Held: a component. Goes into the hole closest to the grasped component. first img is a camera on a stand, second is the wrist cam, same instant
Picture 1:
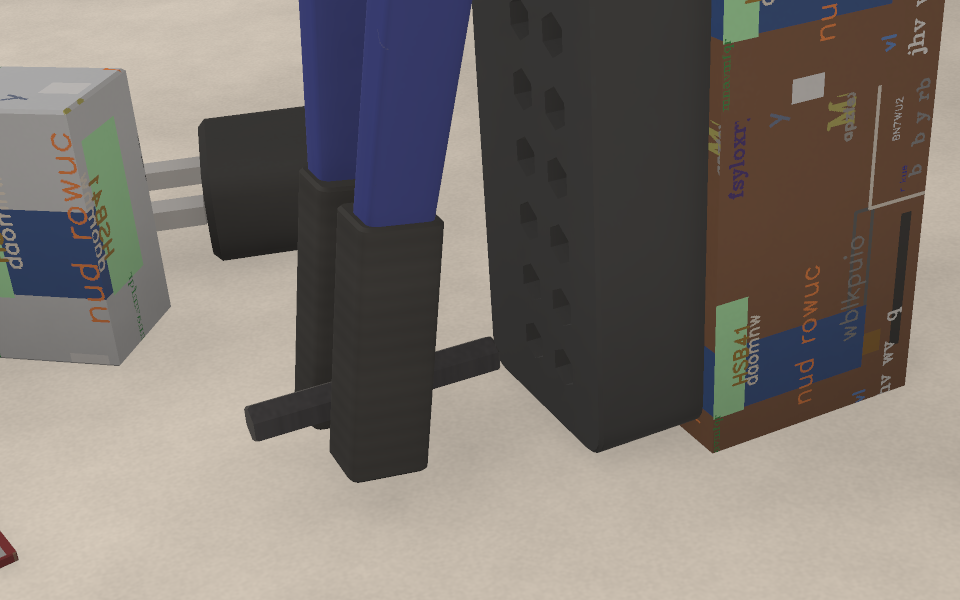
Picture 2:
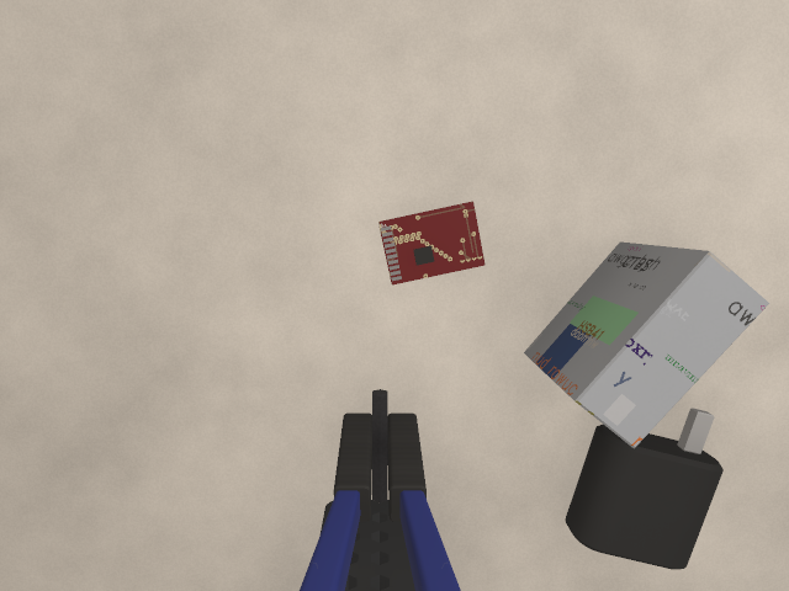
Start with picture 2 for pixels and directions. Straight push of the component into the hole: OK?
Yes. It's lined up and straight, so push it straight in.
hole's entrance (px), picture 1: (534, 340)
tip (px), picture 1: (493, 352)
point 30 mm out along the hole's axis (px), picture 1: (358, 393)
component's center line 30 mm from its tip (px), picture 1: (312, 406)
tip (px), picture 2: (380, 498)
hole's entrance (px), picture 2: (379, 517)
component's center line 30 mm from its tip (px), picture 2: (380, 418)
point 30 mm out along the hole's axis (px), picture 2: (379, 438)
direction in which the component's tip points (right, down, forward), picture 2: [0.00, 0.99, 0.15]
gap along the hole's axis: 7.3 mm
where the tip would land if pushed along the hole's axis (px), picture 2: (380, 517)
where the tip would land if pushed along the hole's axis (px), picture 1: (534, 340)
